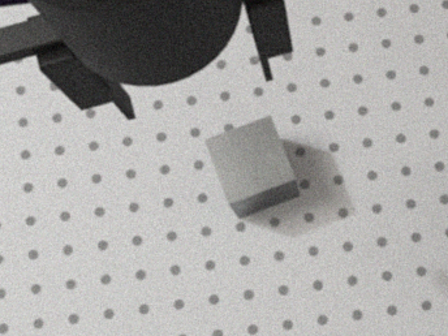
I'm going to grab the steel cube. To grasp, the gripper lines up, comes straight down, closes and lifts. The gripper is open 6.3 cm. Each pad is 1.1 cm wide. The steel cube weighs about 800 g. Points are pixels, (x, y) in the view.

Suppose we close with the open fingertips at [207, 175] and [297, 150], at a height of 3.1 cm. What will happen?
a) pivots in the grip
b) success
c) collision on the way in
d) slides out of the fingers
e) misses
b
